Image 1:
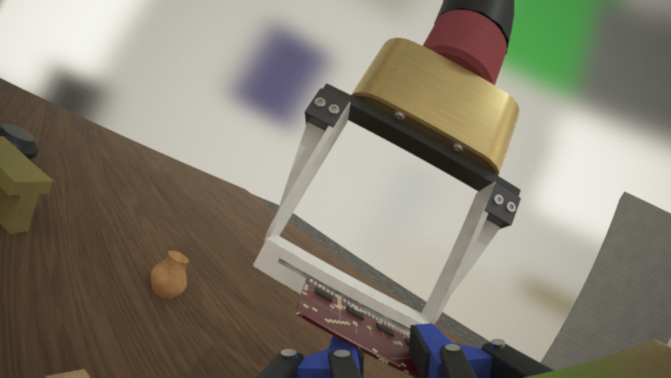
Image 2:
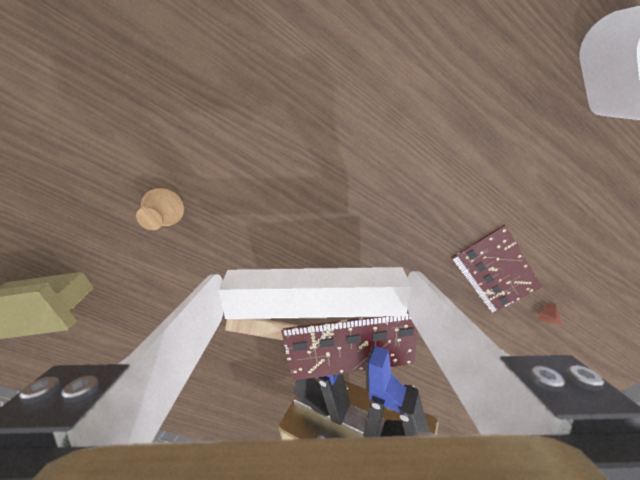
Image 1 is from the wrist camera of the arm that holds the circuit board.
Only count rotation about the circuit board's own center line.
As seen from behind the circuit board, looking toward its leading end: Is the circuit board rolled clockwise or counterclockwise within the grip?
clockwise
